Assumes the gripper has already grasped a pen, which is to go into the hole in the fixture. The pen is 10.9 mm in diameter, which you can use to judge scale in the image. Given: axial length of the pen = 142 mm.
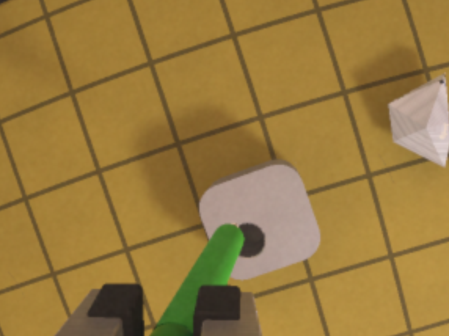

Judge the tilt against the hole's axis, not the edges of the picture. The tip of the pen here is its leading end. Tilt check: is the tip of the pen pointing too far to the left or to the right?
right
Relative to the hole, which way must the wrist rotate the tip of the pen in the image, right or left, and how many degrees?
Left, 3 degrees
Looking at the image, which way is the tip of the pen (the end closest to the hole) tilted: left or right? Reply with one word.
right
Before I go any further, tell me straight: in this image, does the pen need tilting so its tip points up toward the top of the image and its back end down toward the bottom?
No
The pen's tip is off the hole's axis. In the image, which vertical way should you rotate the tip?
Down
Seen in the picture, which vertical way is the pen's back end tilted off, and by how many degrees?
Down, 2°
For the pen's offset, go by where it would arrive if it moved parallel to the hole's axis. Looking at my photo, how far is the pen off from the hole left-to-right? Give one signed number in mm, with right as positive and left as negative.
-3.4 mm
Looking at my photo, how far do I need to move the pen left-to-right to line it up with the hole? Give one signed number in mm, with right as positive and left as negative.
+3.4 mm
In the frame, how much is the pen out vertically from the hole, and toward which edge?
12.9 mm, toward the top edge
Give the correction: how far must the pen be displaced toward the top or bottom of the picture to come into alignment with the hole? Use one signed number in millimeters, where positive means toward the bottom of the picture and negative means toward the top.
+12.9 mm
